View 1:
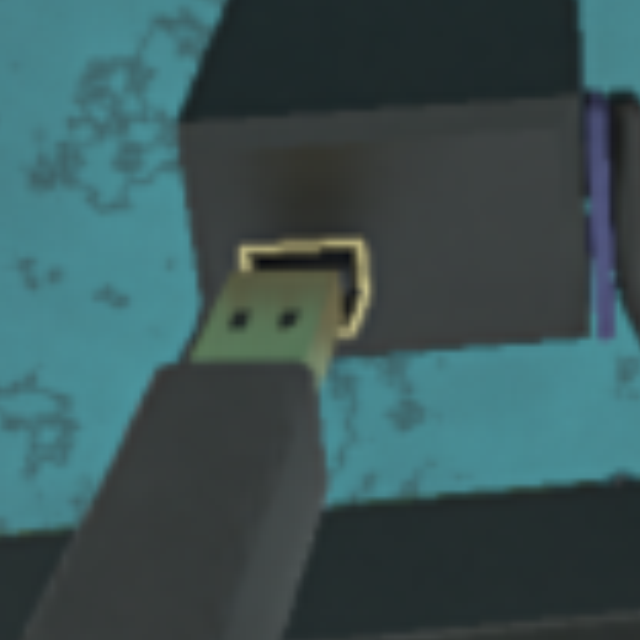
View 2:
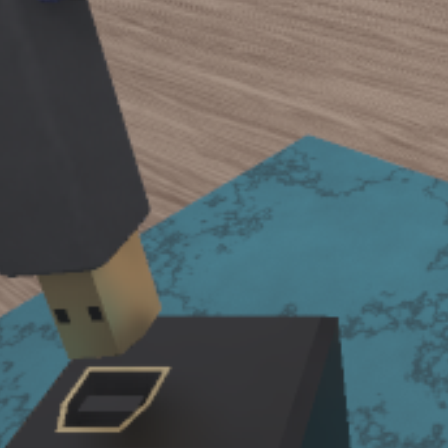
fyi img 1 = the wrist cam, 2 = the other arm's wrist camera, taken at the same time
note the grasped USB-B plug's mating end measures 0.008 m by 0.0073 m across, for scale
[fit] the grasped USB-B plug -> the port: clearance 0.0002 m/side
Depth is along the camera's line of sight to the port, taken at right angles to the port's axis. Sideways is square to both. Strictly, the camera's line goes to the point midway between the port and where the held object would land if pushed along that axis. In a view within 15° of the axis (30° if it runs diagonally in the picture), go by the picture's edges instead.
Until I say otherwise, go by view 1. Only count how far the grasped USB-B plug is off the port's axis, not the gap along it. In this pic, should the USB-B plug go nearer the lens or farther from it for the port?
Farther
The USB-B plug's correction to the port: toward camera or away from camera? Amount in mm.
Away from camera, 2.8 mm.
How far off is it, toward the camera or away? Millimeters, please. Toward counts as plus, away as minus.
+2.8 mm
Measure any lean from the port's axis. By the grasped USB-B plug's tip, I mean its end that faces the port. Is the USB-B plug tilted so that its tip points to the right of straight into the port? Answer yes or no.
yes
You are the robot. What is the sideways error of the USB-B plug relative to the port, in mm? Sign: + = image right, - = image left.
-0.9 mm
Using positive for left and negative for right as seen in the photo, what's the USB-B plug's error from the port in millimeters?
+0.9 mm
